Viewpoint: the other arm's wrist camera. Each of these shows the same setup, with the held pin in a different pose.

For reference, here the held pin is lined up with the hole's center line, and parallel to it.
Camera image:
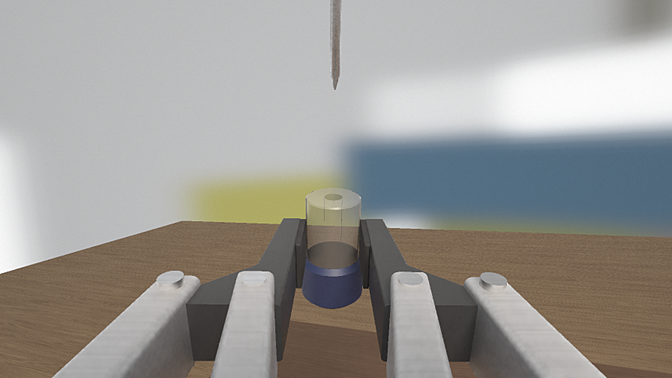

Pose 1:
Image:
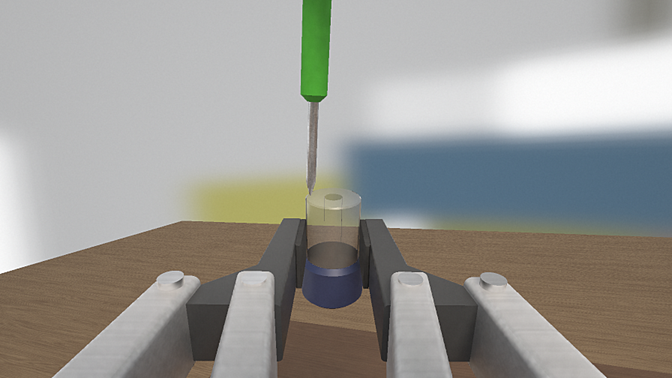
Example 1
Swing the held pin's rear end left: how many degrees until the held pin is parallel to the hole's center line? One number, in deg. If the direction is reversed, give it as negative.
2
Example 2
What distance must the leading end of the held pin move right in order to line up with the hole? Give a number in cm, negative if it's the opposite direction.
0.63
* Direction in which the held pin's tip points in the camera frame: [-0.05, 0.95, 0.31]

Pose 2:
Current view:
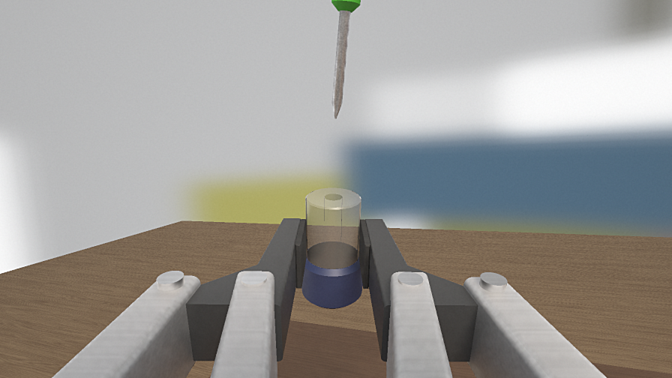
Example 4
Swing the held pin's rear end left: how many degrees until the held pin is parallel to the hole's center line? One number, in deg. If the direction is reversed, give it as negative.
4
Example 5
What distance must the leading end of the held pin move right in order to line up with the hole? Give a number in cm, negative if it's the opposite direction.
-0.03
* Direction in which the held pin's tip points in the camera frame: [-0.09, 0.95, 0.31]
